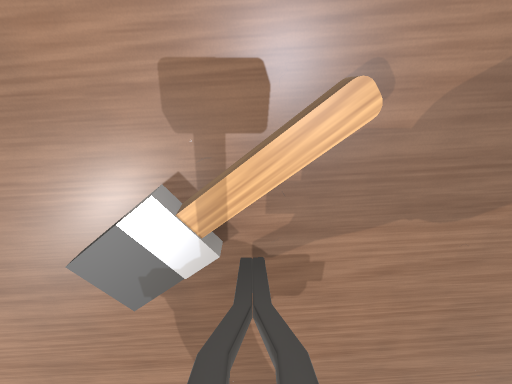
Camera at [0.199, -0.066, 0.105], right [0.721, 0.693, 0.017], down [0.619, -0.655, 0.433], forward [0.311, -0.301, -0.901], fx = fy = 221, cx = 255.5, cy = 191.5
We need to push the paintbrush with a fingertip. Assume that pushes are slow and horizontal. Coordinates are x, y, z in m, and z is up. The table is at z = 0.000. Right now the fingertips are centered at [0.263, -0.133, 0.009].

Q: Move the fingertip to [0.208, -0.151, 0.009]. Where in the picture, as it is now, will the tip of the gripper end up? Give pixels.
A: [151, 229]

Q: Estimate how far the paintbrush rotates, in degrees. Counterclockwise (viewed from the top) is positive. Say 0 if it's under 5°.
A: -22

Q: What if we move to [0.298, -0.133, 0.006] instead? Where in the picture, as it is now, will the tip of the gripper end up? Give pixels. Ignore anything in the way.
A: [293, 291]

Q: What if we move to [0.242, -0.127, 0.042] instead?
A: [225, 290]

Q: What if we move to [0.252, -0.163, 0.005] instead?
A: [207, 278]
